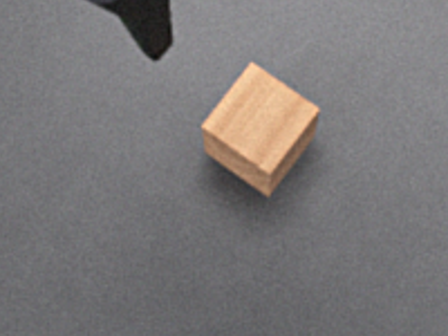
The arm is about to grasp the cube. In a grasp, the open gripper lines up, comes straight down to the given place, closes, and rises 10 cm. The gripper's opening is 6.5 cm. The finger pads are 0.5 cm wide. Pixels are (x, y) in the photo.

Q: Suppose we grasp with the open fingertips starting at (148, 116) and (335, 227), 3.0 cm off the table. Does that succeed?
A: No.
